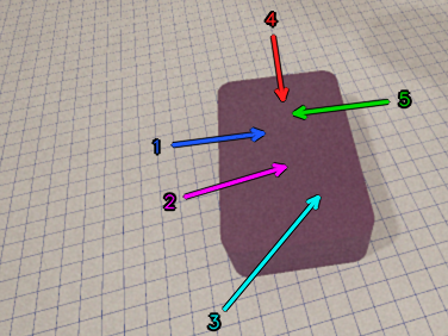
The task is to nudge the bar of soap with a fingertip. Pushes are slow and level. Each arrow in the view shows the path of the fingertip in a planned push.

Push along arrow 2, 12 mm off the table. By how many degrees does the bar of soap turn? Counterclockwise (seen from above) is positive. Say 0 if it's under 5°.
0
